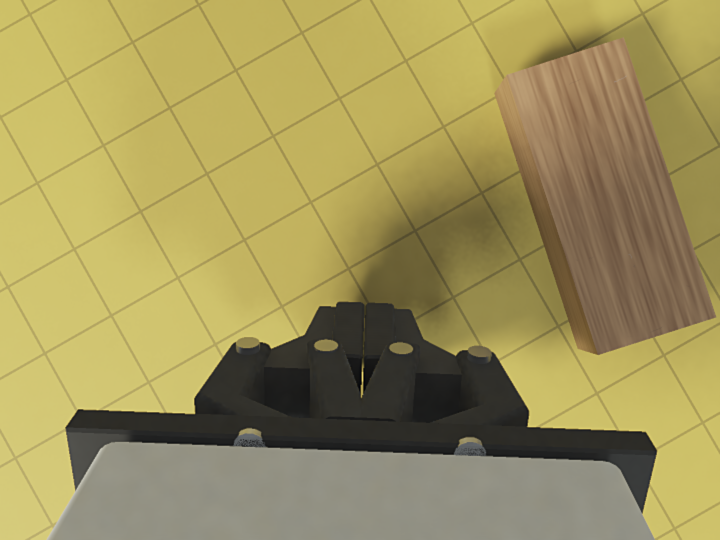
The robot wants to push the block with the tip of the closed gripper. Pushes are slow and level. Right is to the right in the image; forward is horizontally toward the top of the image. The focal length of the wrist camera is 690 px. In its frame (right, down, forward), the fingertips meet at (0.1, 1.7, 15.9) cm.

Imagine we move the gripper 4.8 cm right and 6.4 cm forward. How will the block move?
It slides, and turns clockwise by about 20° (seen from above).
